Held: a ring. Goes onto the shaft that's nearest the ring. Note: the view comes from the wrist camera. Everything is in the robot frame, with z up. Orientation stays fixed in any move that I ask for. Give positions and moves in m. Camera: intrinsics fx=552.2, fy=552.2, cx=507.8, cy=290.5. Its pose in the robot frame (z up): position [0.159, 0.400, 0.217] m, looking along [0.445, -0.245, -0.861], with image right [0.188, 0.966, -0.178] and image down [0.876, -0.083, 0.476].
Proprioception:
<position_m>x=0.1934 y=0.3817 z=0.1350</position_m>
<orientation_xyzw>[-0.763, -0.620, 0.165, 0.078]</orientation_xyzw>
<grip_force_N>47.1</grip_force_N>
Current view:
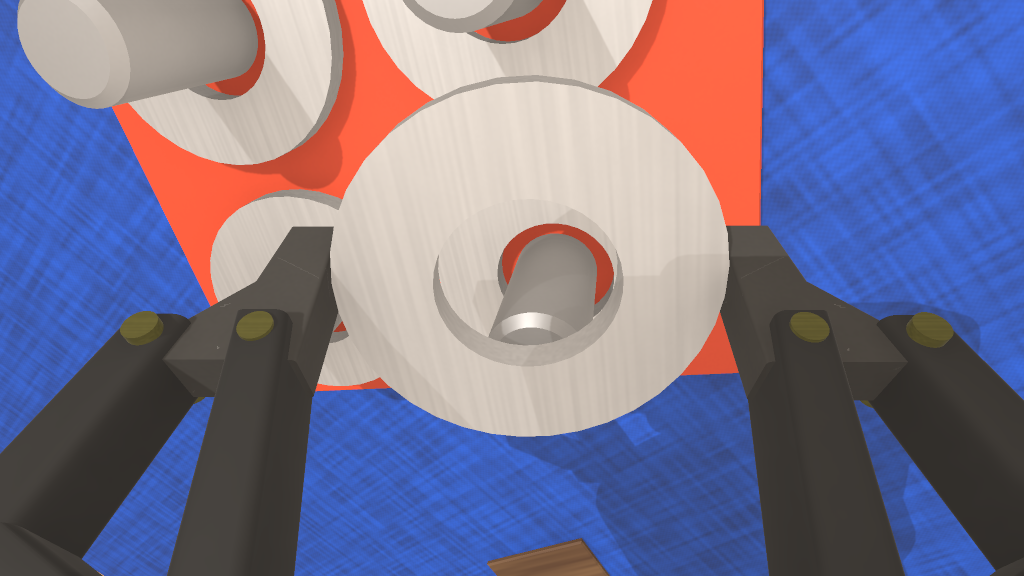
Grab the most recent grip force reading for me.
47.1 N
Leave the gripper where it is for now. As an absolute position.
x=0.1934 y=0.3817 z=0.1350
